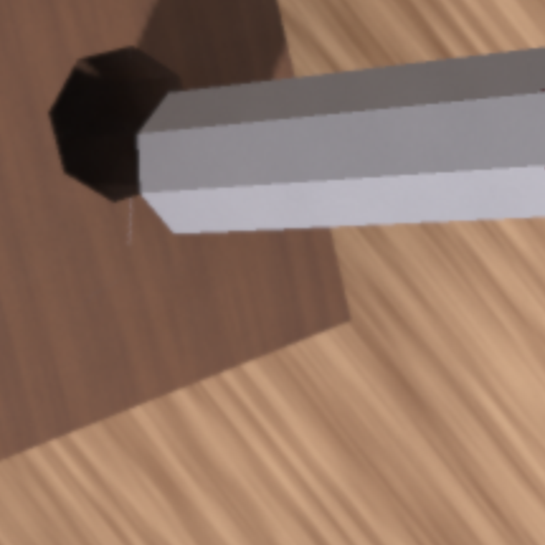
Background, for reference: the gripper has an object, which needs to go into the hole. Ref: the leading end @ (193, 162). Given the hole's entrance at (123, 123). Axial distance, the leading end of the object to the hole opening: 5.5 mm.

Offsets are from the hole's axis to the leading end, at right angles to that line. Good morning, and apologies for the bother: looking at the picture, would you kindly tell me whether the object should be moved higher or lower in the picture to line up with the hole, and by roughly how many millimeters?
Higher, by 5 mm
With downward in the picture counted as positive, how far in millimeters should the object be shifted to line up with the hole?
-5 mm
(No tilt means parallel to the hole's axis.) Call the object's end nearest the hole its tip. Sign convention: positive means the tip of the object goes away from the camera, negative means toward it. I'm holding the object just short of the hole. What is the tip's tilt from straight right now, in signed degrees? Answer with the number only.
-14
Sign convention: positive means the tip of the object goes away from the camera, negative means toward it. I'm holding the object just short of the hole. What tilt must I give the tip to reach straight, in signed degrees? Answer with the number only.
14
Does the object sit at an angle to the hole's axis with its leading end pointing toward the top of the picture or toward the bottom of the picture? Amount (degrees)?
3° down
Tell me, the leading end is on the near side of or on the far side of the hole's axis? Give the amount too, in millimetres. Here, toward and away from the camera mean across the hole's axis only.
7 mm to the far side
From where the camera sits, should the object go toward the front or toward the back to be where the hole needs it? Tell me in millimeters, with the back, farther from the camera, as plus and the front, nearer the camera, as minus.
-7 mm
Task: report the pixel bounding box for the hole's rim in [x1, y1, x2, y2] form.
[50, 47, 192, 200]
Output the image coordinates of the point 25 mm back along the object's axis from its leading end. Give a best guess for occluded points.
(340, 150)
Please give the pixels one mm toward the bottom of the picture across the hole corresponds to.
8.0
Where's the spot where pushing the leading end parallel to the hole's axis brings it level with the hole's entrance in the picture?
(173, 162)
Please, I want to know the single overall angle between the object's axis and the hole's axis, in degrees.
15
